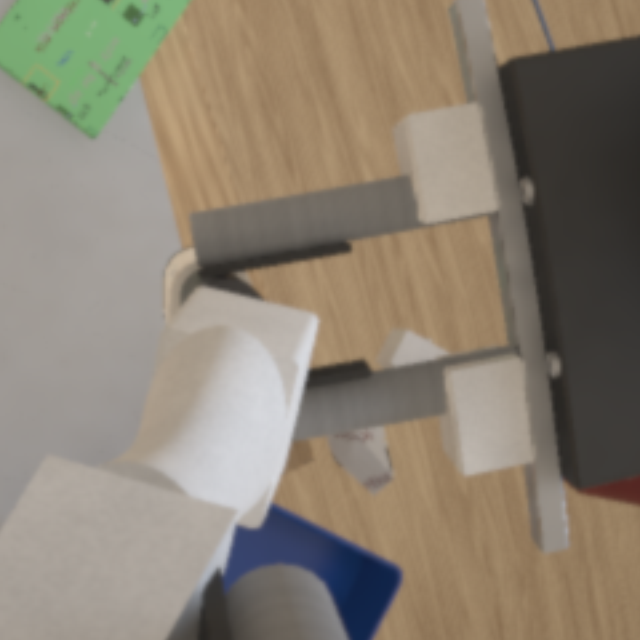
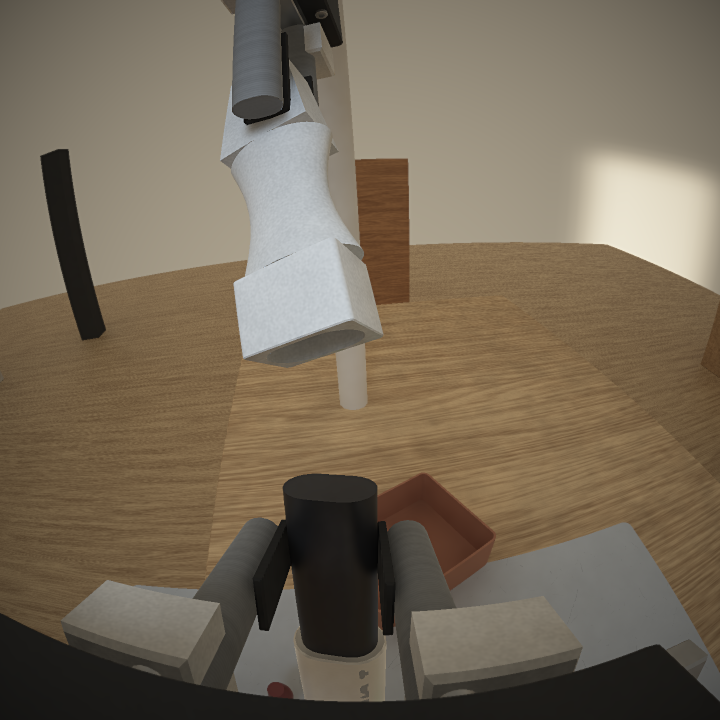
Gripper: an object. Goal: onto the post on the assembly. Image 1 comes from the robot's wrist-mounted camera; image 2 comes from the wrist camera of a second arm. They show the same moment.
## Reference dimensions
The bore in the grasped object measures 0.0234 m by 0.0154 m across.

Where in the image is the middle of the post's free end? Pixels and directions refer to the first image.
(228, 340)
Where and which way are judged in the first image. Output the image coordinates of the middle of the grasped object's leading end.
(240, 379)
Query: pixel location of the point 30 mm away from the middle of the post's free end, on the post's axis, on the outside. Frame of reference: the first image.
(243, 363)
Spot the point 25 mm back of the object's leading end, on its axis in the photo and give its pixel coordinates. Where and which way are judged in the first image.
(200, 452)
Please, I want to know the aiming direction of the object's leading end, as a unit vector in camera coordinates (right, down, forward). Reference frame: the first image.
[0.30, -0.17, 0.94]
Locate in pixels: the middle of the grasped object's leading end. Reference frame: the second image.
(315, 347)
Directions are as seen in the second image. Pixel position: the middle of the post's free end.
(329, 487)
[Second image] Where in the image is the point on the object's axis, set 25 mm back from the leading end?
(296, 250)
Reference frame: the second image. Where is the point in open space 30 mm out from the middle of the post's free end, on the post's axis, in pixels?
(324, 361)
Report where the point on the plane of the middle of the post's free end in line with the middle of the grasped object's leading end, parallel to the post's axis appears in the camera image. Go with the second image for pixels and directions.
(321, 485)
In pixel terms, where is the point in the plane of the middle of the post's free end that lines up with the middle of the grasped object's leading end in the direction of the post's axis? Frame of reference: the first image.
(224, 352)
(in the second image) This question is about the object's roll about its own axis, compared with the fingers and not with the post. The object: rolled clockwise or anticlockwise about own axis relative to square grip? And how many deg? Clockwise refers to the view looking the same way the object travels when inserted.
8° clockwise
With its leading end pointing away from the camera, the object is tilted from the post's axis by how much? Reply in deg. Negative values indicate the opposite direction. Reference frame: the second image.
-21
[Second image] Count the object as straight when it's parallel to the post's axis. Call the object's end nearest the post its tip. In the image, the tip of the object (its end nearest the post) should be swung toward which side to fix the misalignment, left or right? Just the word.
left
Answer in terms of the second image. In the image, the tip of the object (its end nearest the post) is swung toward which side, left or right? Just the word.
right
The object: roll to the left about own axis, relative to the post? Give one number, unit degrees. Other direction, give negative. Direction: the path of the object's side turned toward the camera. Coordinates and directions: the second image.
11
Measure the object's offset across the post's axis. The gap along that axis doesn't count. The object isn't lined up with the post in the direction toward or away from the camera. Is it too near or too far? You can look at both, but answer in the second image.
Too far
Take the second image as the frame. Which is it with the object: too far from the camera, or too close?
Too far from the camera, 1.2 mm.
